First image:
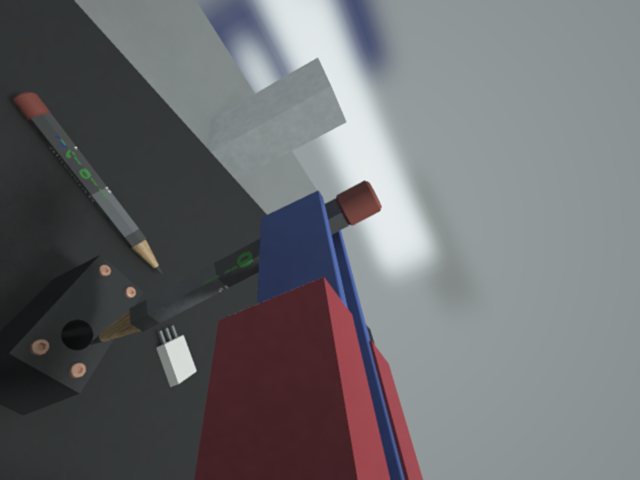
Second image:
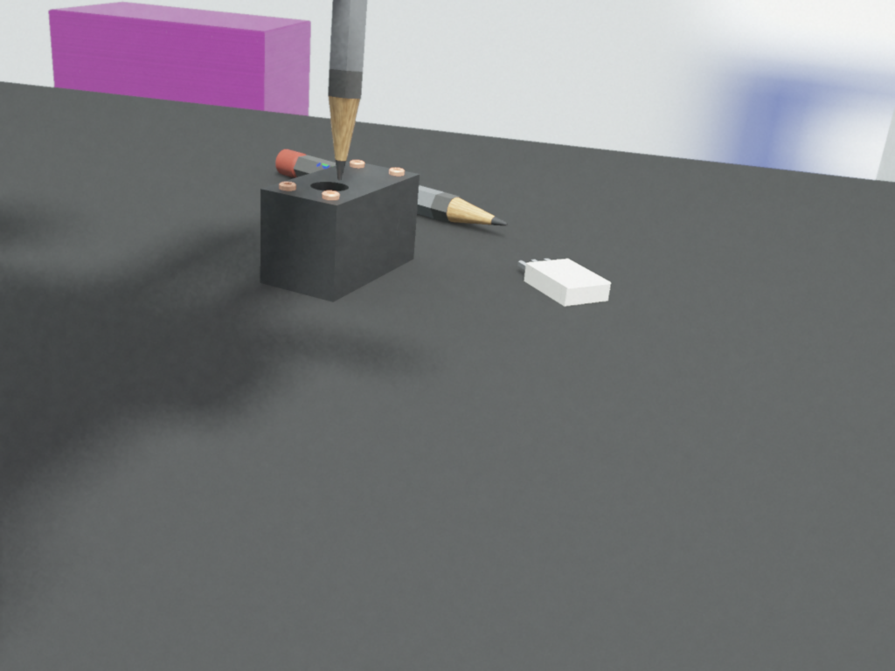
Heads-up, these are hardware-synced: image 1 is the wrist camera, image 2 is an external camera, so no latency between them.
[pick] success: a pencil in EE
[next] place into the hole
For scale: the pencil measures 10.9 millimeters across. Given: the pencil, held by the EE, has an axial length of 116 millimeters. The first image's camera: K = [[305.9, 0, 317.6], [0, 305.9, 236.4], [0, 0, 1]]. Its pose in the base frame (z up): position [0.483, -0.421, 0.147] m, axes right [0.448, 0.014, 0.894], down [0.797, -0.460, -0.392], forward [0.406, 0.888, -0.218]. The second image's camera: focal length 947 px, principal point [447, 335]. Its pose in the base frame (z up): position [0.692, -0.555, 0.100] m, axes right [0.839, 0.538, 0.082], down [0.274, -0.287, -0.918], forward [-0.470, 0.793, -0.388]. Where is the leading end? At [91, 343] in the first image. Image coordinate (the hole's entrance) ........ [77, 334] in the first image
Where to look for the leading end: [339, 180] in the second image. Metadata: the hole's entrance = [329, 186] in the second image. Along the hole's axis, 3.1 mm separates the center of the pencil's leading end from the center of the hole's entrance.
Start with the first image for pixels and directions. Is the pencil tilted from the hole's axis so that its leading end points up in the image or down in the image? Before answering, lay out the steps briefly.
Leading end at [91, 343]
50 mm back along its center line: [201, 285]
If it were straight, that would be at [200, 296]
The difference has a component of 9.4 px up in the image
At about 2.95 px/mm, that's 9.4 / 2.95 = 3.2 mm
Its tail end leans asin(3.2 / 50) = 4° that way, so its leading end points down in the image
Answer: Down
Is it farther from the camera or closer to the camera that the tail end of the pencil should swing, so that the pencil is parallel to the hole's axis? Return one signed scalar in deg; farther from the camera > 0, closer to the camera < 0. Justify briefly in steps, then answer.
If it were straight, the pencil would be seen about 38° from end-on
It's seen about 41° from end-on
Its tail end leans 41 - 38 = 3° farther from the camera, so its leading end points closer to the camera
Answer: -3
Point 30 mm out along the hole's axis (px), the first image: [140, 306]
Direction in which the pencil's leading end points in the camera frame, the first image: [-0.88, 0.45, 0.17]
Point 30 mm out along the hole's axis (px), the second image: [333, 83]
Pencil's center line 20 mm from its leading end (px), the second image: [343, 110]
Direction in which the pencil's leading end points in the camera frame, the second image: [-0.09, 0.95, 0.31]
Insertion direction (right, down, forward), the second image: [-0.08, 0.92, 0.39]
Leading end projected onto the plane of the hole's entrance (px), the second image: [339, 190]
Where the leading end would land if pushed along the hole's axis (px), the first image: [85, 346]
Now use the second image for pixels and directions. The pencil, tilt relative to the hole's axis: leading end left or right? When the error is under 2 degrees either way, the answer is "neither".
neither
